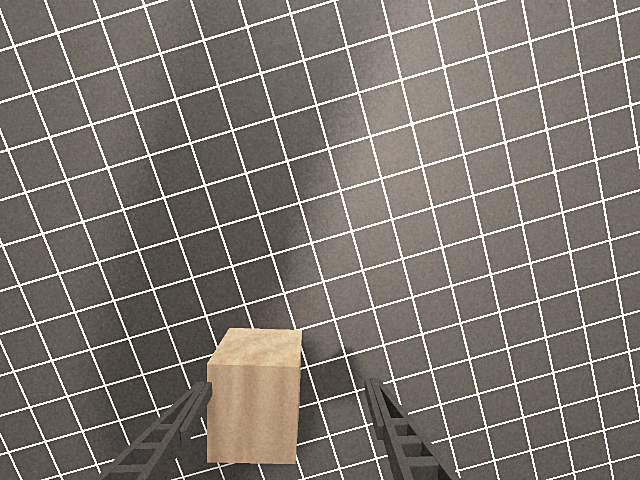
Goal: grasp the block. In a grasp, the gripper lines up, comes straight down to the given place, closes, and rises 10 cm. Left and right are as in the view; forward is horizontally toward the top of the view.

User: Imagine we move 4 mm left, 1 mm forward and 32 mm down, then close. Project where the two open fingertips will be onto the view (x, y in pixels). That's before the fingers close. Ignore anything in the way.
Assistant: (225, 345) and (346, 343)

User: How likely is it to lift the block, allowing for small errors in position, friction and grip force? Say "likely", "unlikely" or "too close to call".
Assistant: too close to call
